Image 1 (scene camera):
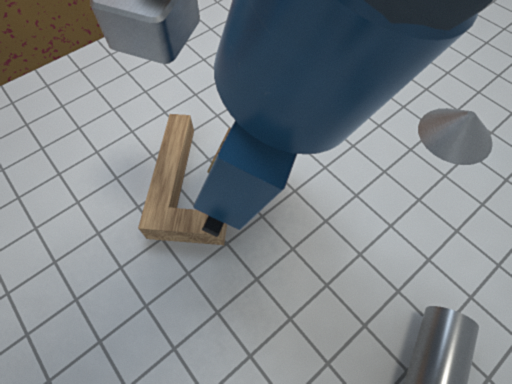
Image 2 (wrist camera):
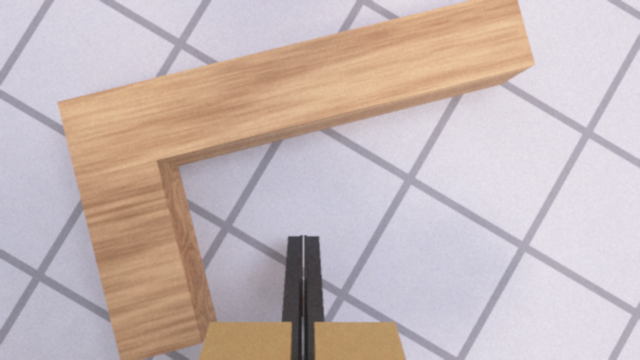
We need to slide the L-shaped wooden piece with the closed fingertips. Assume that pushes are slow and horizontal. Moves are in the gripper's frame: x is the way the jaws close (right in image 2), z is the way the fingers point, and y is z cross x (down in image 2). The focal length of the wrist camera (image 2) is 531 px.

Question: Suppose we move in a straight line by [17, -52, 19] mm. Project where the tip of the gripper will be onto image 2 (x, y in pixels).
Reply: [368, 62]

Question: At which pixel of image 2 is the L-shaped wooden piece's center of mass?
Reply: [259, 137]

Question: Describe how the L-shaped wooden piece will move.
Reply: It slides, and turns counterclockwise by about 20° (seen from above).
